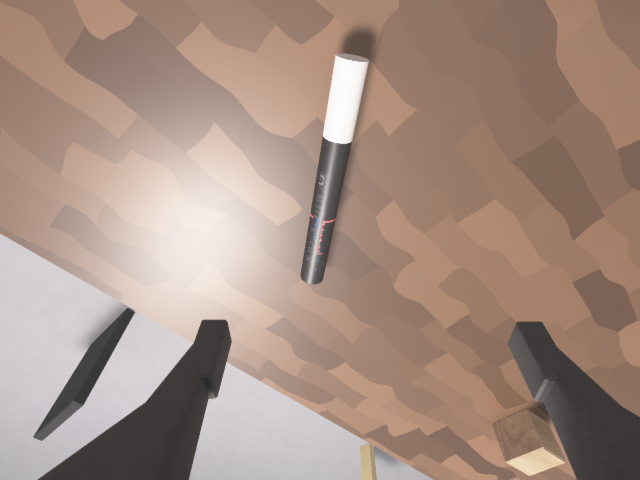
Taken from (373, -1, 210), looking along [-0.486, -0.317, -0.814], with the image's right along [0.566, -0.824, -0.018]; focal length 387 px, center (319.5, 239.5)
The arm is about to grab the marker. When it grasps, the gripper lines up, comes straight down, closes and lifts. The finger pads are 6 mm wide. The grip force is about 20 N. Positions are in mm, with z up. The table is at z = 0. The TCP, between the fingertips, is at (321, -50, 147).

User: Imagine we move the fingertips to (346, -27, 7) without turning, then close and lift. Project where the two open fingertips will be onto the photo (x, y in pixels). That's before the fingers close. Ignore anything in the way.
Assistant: (271, 60) and (409, 59)

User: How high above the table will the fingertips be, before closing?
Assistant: 7 mm

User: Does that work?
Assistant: Yes.

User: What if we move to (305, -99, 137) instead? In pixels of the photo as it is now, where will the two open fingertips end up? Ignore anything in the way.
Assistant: (351, 393) and (562, 395)

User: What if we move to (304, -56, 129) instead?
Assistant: (233, 319) and (454, 321)
